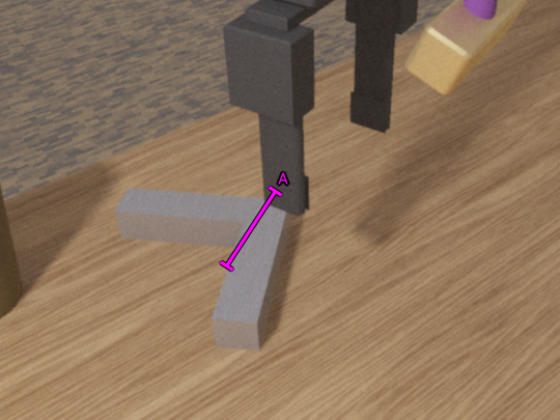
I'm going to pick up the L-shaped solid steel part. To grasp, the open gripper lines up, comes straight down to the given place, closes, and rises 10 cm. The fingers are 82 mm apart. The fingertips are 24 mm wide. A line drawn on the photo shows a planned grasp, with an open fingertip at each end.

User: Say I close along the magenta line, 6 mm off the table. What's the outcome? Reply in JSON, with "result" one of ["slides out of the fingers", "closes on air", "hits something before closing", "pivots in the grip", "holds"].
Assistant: {"result": "hits something before closing"}
